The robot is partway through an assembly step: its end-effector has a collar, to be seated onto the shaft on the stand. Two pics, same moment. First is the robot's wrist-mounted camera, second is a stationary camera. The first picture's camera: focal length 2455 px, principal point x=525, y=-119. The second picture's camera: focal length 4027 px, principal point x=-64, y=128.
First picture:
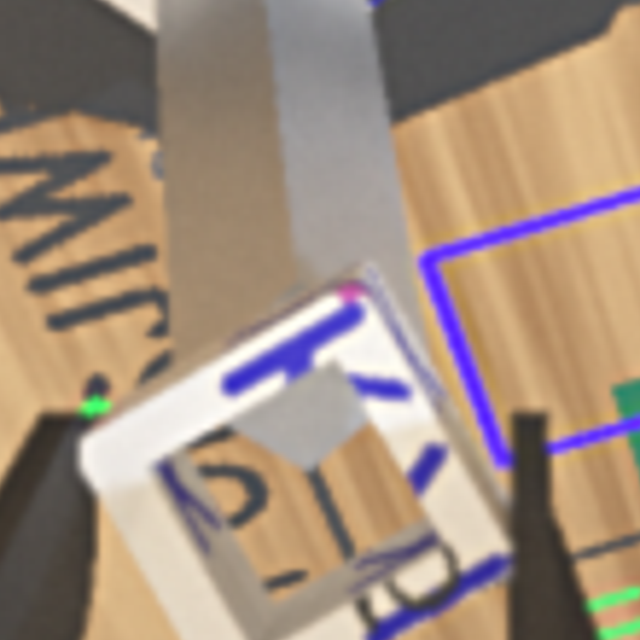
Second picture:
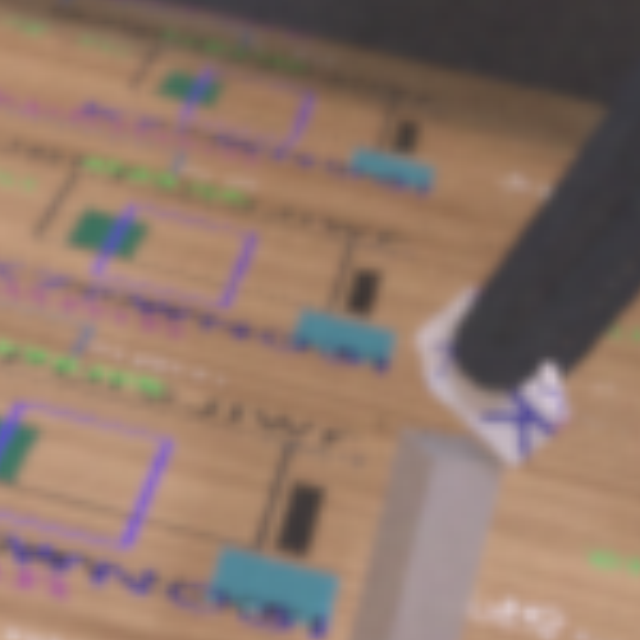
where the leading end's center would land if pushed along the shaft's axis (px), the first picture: x=303, y=380
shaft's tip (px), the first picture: x=303, y=380
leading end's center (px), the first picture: x=312, y=462
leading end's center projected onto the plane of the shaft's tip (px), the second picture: x=452, y=446
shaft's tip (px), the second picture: x=452, y=446
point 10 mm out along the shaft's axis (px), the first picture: x=315, y=495
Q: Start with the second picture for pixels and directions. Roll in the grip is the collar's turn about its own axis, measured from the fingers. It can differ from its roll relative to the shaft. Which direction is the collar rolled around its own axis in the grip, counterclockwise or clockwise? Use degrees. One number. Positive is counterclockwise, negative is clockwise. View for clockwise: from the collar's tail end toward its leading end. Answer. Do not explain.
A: 30
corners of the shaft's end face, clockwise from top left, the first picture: x=172, y=393, x=297, y=282, x=431, y=366, x=308, y=472
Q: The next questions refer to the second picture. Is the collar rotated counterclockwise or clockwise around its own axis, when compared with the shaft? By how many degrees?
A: clockwise, 17 degrees
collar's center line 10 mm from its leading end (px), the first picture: x=297, y=503
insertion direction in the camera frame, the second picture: [-0.21, 0.95, 0.23]
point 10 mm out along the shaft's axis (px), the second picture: x=468, y=383
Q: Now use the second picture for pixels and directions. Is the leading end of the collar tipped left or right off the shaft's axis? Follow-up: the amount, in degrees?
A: left, 34 degrees
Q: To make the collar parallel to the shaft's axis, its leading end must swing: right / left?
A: right
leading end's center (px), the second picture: x=464, y=400
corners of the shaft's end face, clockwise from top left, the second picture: x=400, y=429, x=468, y=435, x=505, y=463, x=436, y=457
